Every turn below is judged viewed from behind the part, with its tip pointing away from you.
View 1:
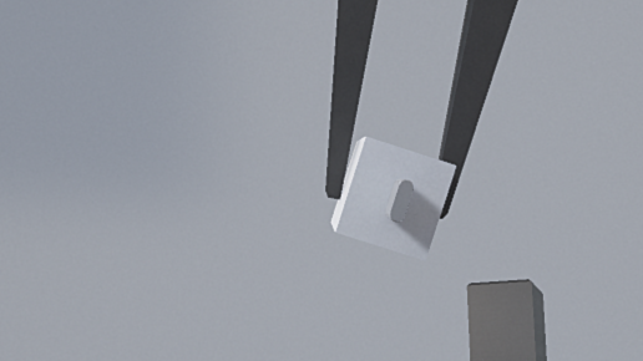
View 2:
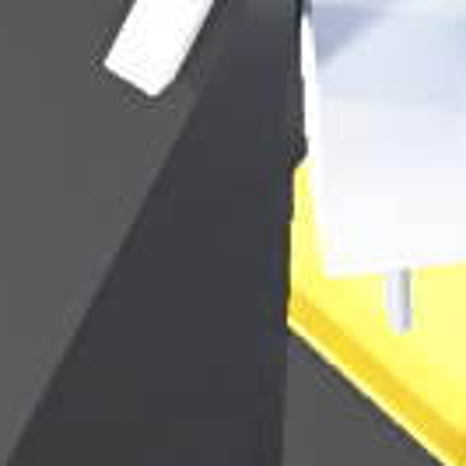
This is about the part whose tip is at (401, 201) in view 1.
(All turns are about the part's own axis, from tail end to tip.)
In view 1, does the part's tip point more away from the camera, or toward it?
Toward

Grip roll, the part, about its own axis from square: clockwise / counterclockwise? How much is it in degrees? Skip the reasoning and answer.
7° counterclockwise
